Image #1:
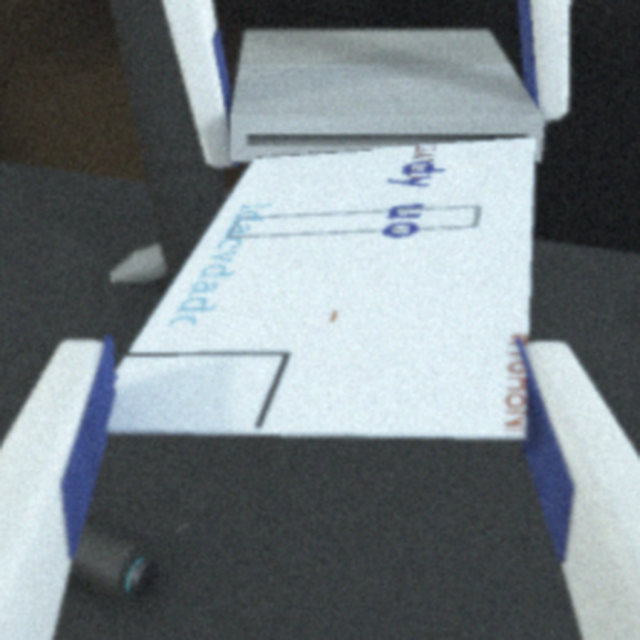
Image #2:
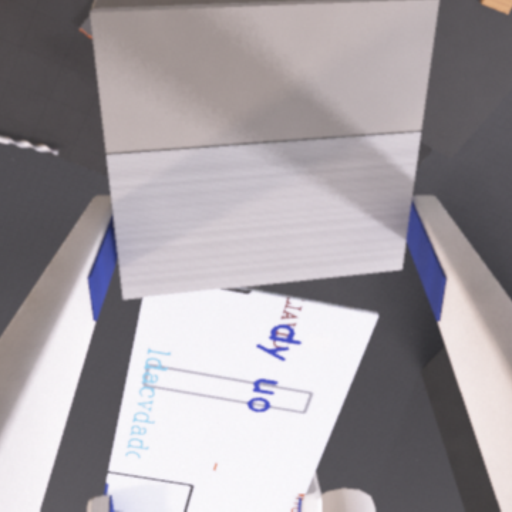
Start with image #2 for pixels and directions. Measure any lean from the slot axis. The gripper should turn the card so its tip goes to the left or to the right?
So the tip goes to the left.
